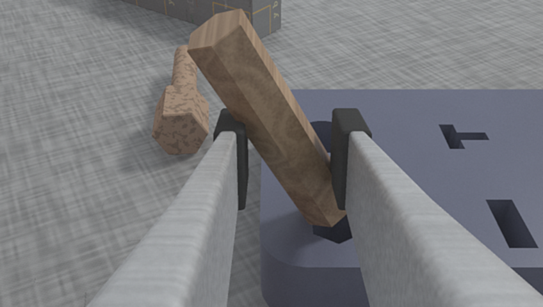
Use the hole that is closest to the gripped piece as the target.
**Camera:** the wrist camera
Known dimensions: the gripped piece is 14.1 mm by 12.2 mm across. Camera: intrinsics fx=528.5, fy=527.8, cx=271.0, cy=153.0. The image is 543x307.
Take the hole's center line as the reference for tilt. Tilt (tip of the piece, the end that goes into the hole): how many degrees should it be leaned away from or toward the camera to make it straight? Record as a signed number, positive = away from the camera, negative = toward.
-9°

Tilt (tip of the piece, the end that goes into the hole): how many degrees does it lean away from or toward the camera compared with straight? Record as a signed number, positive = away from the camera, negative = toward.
9°

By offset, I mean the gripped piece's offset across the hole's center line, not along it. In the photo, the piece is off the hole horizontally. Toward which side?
The left side

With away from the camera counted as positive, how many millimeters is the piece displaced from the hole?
2.2 mm

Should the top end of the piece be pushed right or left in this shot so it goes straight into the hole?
Right.

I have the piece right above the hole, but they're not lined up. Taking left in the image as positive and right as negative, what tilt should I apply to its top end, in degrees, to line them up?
-26°

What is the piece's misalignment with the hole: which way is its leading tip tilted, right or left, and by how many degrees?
Right, 26 degrees
